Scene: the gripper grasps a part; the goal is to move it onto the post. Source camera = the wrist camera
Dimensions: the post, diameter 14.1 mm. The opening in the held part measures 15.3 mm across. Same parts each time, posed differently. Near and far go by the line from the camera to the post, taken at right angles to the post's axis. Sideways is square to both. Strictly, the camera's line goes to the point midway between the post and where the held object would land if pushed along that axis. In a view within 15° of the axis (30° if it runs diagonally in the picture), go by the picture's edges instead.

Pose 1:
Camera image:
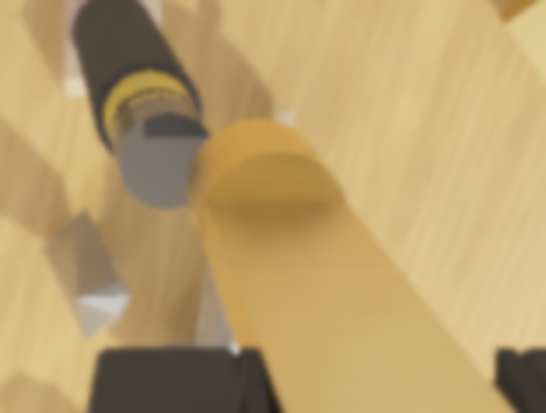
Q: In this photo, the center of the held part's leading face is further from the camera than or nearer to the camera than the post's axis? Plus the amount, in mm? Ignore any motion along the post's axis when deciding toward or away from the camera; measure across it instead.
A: 5.6 mm further
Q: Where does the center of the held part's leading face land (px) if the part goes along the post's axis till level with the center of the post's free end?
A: (242, 166)

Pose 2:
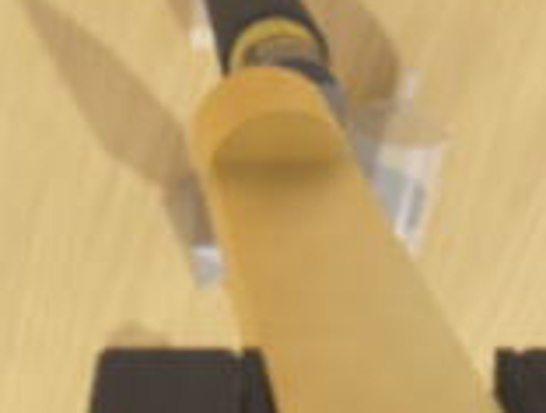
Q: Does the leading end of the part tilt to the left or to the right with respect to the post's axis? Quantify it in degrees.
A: 5.0° left
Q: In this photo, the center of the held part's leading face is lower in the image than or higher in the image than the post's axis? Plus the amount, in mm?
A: 0.4 mm lower
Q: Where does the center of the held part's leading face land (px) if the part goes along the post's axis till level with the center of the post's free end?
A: (253, 109)

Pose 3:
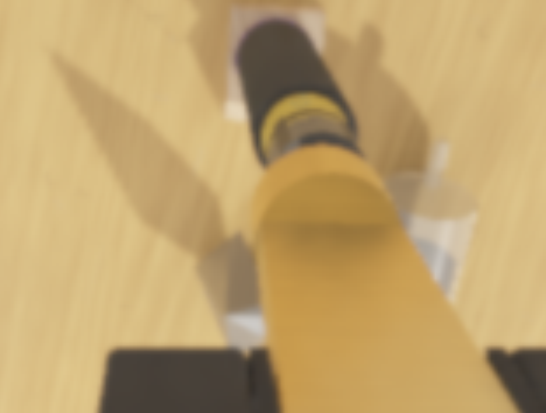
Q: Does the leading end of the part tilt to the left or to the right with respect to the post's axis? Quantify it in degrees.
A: 0.0°
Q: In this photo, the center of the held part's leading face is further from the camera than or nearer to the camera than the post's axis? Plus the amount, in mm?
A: 0.6 mm further
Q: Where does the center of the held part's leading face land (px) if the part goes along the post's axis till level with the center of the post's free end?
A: (310, 187)
